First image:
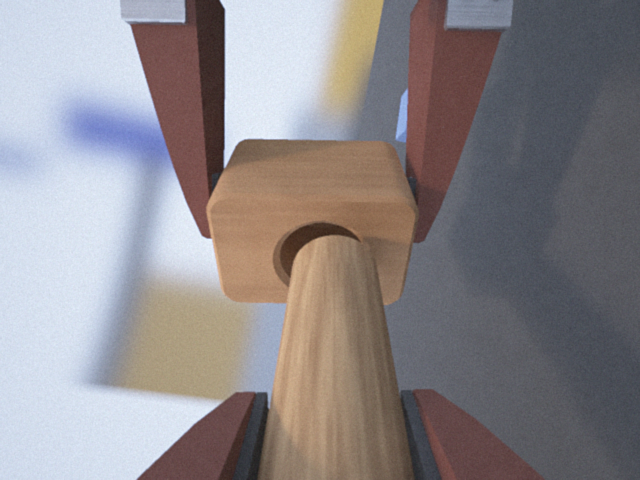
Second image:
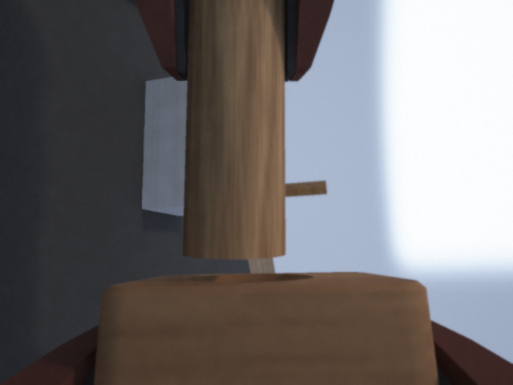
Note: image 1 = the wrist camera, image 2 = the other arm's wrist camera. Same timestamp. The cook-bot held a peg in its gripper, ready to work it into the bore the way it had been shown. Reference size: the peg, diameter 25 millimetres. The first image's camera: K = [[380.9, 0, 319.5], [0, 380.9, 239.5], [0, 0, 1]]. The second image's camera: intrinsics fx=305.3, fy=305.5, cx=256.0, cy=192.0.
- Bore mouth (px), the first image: [322, 262]
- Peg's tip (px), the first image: [334, 272]
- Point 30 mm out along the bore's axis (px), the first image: [321, 340]
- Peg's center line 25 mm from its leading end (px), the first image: [334, 332]
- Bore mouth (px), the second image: [249, 277]
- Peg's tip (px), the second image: [234, 253]
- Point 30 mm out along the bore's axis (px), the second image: [248, 160]
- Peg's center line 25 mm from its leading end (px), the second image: [235, 153]
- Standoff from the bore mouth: 6 mm
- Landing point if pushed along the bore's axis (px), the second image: [234, 277]
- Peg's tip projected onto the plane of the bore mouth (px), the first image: [334, 259]
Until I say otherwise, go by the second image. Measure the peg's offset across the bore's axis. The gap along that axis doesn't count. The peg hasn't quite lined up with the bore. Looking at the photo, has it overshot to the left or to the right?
It has overshot to the left.
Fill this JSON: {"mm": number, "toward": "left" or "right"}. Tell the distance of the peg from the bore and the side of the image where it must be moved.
{"mm": 4, "toward": "right"}
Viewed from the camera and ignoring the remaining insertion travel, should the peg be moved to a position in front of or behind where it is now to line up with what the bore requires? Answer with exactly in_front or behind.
behind
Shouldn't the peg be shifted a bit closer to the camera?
No
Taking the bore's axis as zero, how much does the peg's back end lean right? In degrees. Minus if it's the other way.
1
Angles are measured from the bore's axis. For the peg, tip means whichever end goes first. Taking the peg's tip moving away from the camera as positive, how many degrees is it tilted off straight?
6°
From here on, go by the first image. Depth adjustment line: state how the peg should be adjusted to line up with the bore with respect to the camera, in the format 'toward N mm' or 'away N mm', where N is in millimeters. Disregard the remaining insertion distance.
away 1 mm
